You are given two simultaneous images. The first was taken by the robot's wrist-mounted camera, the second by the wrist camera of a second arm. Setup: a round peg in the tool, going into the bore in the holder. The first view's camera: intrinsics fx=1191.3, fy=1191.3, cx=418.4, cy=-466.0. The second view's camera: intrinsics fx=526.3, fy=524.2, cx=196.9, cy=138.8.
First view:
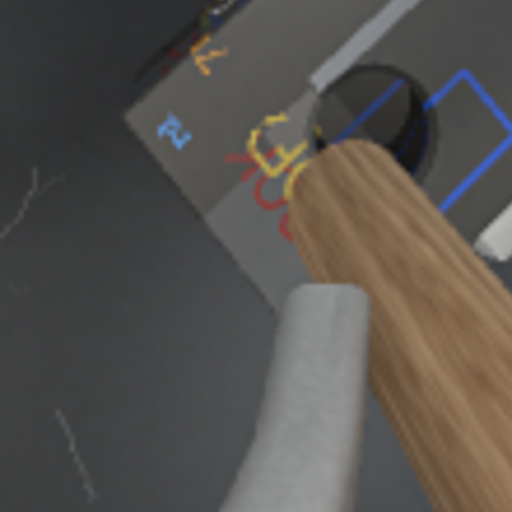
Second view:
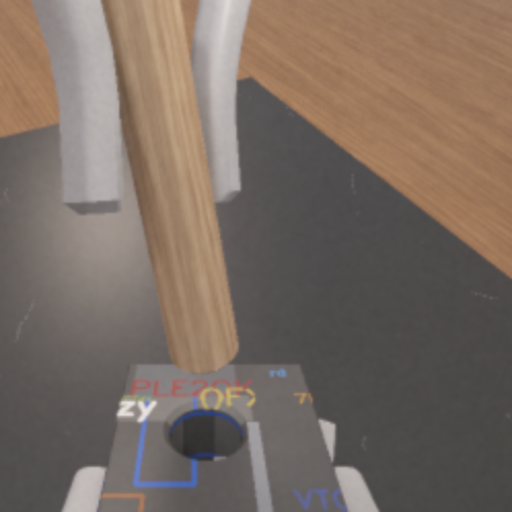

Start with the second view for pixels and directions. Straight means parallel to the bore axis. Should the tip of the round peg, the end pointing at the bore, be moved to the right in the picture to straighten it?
No
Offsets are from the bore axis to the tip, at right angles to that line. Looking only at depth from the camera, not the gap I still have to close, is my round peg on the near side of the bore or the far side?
It's on the far side.
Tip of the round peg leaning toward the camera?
No
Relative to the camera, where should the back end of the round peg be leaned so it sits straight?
Away from the camera
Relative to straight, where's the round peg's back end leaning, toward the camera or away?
It's leaning toward the camera.
